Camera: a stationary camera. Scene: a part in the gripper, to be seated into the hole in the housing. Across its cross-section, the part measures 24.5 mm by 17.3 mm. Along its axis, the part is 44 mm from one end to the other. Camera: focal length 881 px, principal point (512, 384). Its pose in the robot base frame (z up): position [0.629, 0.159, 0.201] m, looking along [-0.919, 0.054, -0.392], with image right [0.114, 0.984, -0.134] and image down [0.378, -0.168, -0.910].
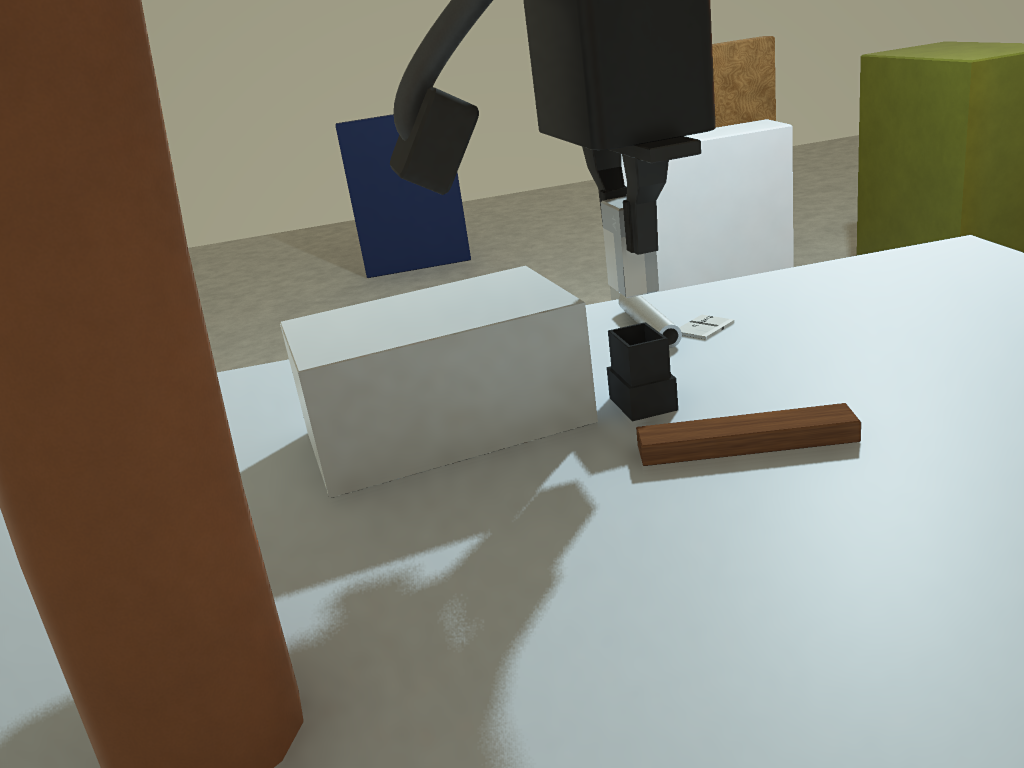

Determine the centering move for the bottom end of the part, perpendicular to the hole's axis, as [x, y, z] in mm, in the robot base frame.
[-0.1, 0.1, 0.0]
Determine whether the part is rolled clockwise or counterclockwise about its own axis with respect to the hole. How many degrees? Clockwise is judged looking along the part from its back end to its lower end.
0.0°
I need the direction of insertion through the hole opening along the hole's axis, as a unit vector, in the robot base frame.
[0.00, 0.00, -1.00]
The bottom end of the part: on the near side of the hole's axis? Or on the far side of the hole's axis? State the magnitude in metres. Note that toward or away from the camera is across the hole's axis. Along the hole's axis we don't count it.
0.0001 m to the near side
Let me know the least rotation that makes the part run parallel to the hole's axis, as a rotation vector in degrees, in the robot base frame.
[0, 0, 0]
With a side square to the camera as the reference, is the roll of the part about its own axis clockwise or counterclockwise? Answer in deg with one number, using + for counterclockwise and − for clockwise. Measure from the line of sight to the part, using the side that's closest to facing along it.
20.5
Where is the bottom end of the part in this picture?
(633, 289)
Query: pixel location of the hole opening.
(637, 334)
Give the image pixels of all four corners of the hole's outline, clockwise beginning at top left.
(612, 330), (644, 323), (663, 337), (630, 345)
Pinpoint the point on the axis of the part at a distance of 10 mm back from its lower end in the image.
(631, 269)
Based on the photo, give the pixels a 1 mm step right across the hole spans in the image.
2.0
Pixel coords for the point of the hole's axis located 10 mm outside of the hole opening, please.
(635, 315)
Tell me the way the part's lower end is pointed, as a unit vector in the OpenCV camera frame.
[0.13, 0.91, 0.39]
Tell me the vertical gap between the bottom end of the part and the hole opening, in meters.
0.0242
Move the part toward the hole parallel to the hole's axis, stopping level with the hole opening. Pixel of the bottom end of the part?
(637, 334)
